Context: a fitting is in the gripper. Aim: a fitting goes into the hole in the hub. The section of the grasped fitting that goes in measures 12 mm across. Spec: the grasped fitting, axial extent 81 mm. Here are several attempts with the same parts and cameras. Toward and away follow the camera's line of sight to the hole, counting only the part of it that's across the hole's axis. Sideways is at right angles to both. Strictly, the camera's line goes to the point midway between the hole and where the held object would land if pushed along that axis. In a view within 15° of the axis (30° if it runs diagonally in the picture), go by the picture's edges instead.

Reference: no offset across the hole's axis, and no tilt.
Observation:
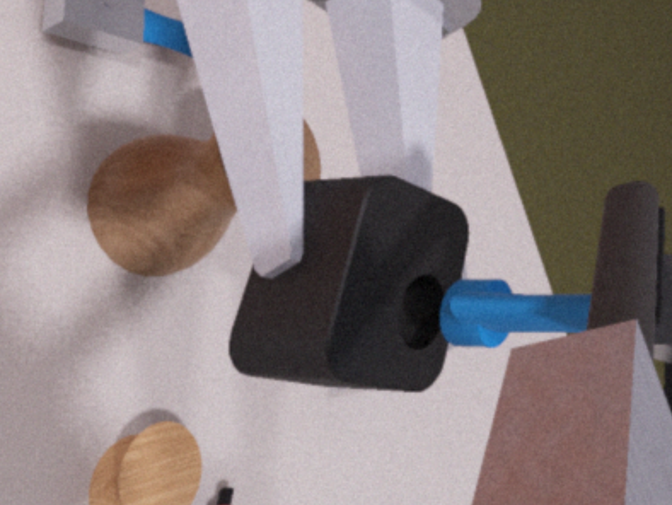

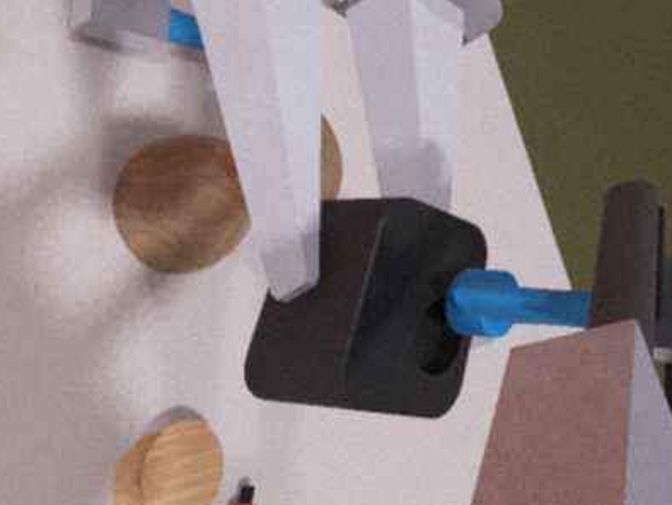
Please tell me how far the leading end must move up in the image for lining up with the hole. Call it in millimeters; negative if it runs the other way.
-6.4
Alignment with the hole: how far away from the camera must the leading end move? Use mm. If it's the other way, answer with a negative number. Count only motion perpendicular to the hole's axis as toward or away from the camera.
-1.4
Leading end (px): (465, 301)

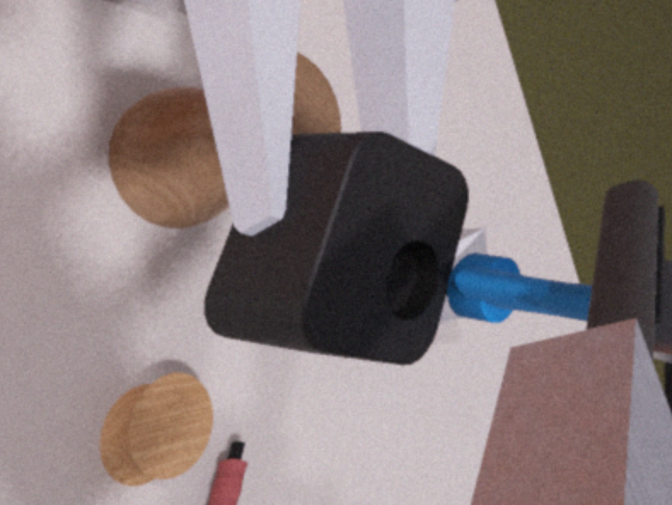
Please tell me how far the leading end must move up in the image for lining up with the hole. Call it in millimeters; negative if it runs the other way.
0.1
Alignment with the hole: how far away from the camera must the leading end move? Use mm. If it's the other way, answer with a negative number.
-15.0
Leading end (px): (467, 284)

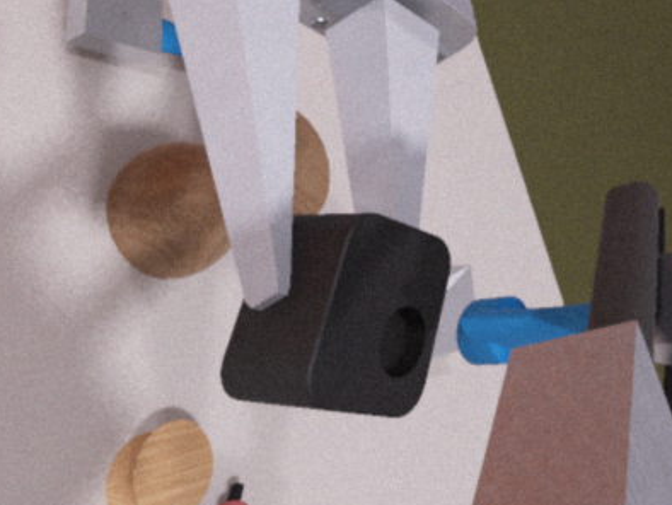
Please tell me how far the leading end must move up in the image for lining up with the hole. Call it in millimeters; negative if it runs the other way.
-2.6
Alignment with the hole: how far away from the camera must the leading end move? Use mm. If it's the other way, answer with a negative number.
2.7
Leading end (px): (477, 331)
